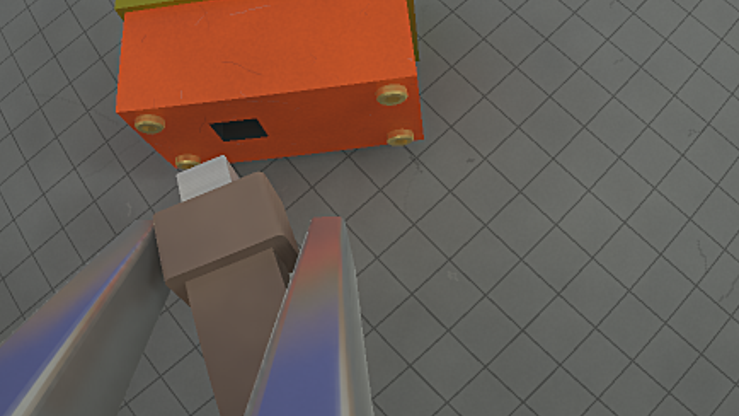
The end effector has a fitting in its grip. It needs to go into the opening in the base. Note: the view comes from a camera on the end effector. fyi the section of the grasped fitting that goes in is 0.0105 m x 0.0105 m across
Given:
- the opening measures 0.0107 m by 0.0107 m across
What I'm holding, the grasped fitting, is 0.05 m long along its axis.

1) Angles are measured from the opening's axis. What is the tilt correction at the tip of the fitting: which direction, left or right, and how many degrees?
Right, 11°
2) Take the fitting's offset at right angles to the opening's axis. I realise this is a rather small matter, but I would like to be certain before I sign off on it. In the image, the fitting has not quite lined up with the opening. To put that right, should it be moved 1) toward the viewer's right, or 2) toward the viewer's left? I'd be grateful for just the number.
1
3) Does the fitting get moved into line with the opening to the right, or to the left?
right
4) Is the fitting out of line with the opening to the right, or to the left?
left
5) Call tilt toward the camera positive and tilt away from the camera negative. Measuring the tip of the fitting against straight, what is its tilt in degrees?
-21°
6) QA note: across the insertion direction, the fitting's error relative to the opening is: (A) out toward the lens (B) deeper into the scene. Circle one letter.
A
